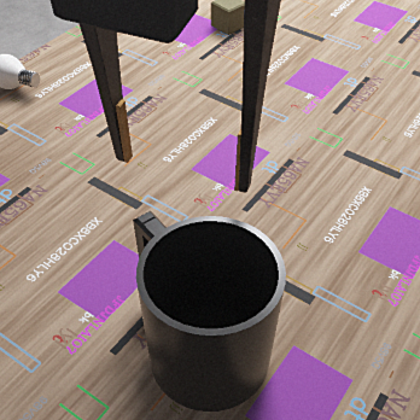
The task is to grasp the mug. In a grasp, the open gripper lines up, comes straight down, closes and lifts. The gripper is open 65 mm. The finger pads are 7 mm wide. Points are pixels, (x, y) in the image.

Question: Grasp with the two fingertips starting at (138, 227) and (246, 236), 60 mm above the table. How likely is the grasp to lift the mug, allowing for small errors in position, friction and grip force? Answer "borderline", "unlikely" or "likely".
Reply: borderline
